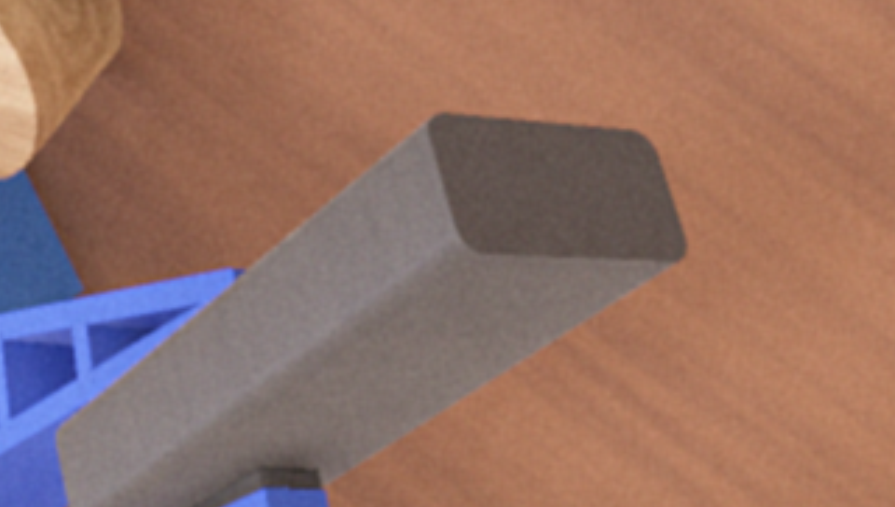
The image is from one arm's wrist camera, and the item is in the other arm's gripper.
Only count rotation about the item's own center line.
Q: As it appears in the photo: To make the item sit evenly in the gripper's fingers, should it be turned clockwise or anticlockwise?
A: Clockwise

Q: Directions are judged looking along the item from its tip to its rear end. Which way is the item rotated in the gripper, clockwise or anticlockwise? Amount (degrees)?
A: Anticlockwise, 4°
